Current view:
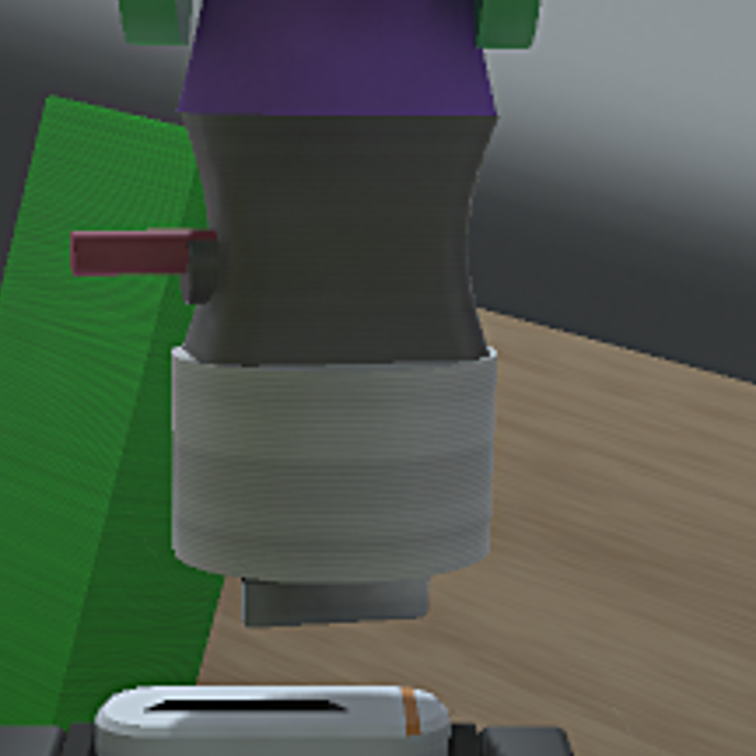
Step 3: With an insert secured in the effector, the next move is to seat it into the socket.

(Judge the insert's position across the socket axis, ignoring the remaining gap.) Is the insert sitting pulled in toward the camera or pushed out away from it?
Pushed out away from the camera, 3 mm.

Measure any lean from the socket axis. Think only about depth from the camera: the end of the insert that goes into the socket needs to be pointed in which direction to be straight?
Toward the camera

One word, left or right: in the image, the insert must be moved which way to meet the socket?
left
